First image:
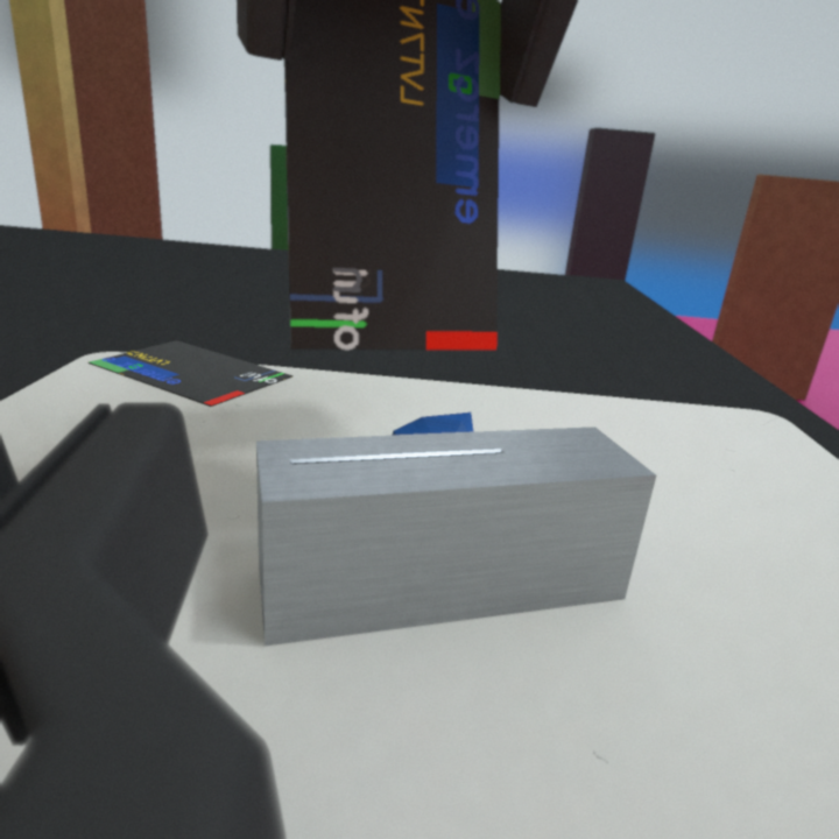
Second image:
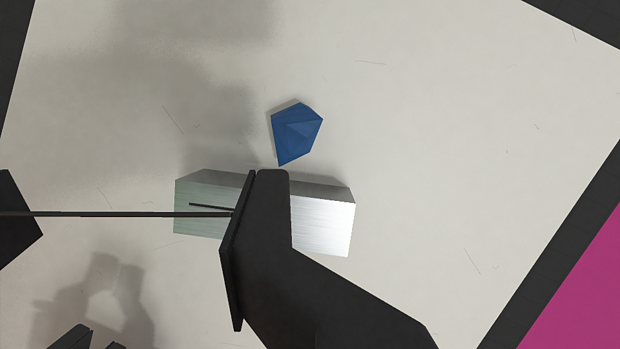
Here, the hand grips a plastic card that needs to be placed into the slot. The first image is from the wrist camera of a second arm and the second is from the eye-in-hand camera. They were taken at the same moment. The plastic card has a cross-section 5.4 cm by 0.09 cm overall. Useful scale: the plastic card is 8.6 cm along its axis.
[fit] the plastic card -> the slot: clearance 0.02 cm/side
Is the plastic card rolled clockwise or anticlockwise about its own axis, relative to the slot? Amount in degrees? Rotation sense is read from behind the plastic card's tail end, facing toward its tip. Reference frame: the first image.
7.4° anticlockwise
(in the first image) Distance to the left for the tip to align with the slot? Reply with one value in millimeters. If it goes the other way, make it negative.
-2.3
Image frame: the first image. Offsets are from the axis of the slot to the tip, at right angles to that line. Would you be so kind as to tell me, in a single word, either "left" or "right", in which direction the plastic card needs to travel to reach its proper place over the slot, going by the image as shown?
right
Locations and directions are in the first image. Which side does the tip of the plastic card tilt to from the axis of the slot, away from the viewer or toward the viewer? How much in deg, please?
16.8° toward
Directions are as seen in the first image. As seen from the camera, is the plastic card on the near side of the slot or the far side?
far
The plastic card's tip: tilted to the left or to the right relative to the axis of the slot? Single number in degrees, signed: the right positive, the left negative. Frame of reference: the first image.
4.5
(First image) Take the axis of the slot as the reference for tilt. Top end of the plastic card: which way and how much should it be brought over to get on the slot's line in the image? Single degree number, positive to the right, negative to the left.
4.5°
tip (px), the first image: (400, 349)
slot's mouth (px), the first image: (401, 456)
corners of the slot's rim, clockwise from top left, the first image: (296, 460), (496, 450), (498, 452), (297, 462)
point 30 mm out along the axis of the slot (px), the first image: (410, 341)
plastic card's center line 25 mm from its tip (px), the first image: (400, 245)
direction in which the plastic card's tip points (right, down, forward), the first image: [0.00, 0.99, 0.11]
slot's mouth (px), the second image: (237, 210)
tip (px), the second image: (221, 213)
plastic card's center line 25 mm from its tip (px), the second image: (201, 213)
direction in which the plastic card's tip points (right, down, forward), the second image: [0.02, 0.12, 0.99]
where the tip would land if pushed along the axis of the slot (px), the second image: (237, 198)
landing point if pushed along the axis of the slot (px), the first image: (393, 444)
